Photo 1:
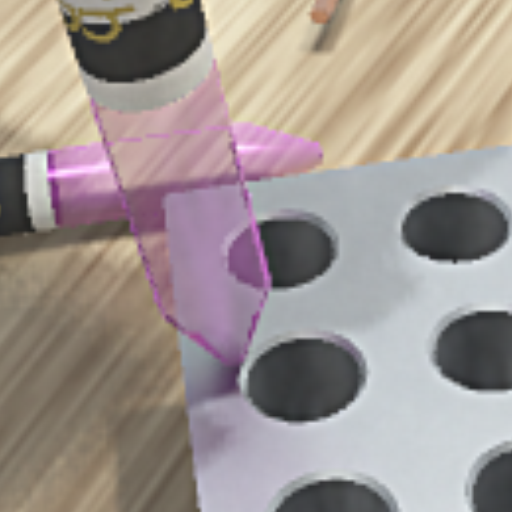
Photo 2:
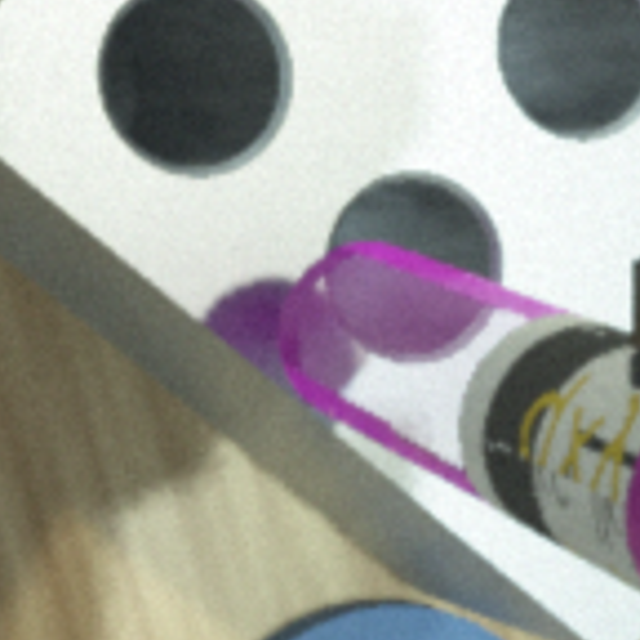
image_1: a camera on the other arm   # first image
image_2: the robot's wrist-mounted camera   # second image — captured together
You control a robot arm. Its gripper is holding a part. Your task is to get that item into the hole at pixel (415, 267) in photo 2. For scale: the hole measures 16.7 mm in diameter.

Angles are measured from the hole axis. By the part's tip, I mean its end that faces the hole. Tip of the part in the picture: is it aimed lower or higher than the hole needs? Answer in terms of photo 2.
higher
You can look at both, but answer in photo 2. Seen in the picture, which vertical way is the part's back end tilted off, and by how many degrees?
Down, 6°
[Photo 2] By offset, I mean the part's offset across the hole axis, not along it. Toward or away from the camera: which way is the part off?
Toward the camera
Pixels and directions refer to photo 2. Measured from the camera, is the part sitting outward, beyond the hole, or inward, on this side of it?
Inward
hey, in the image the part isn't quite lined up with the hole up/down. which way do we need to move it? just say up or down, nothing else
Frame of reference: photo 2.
up
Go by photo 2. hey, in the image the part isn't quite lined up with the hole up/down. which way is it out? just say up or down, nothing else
down
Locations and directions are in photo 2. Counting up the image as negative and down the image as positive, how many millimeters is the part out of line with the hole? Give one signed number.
+5 mm
